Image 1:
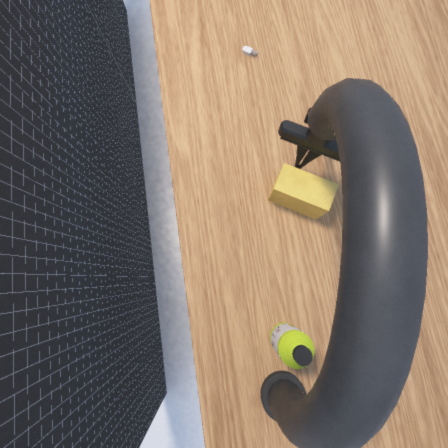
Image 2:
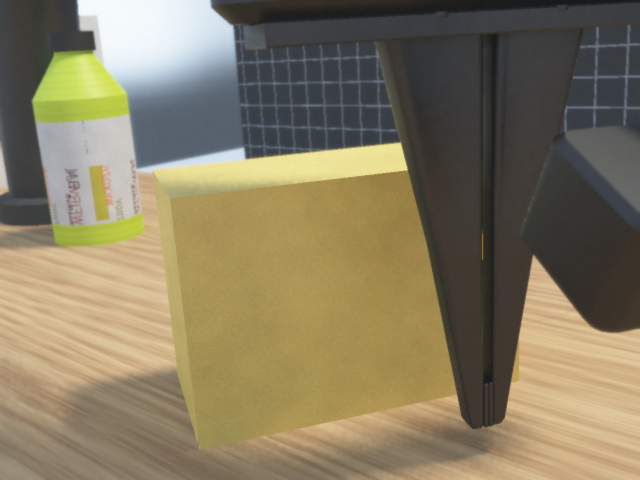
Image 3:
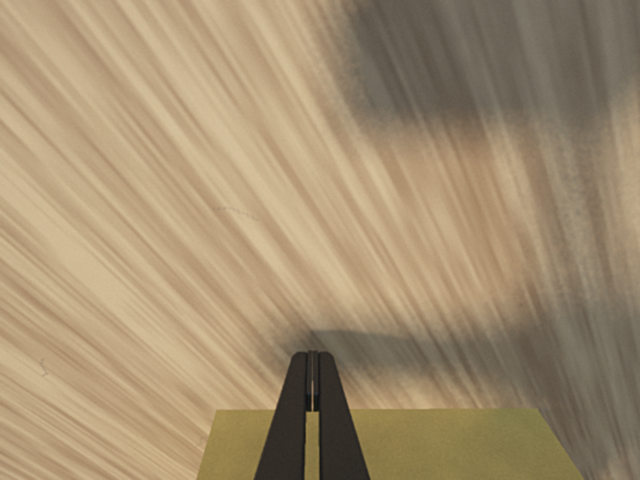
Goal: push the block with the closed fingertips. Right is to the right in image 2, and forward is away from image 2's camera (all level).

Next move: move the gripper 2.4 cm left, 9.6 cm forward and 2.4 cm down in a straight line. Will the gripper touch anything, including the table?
Yes
